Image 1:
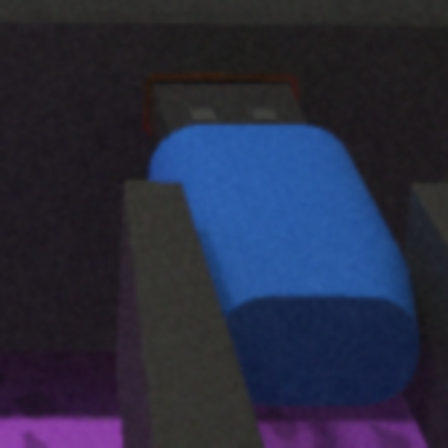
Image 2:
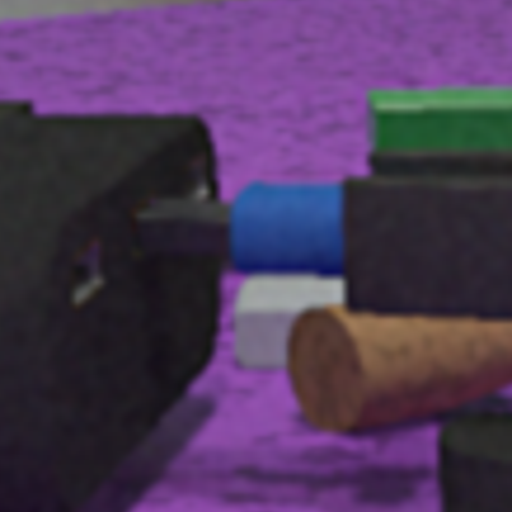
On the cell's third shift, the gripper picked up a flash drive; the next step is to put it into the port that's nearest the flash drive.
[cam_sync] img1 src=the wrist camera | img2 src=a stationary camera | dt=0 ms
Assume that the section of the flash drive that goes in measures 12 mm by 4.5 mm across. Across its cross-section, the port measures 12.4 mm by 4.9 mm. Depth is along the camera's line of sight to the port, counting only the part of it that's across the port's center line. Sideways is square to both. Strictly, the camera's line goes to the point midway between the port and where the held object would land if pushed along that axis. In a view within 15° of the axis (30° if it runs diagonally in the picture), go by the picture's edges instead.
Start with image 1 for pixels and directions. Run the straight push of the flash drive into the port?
Yes. It's lined up and straight, so slide it straight in.
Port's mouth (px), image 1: [220, 105]
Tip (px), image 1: [219, 105]
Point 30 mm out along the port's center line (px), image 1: [303, 312]
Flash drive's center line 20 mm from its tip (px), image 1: [270, 234]
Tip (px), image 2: [146, 225]
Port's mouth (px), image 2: [145, 225]
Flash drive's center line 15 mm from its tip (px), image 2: [267, 228]
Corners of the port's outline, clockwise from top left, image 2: [133, 214], [155, 197], [156, 235], [134, 254]
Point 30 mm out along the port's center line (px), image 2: [389, 230]
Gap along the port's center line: 0 mm
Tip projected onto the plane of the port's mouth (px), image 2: [145, 225]
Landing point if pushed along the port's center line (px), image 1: [219, 105]
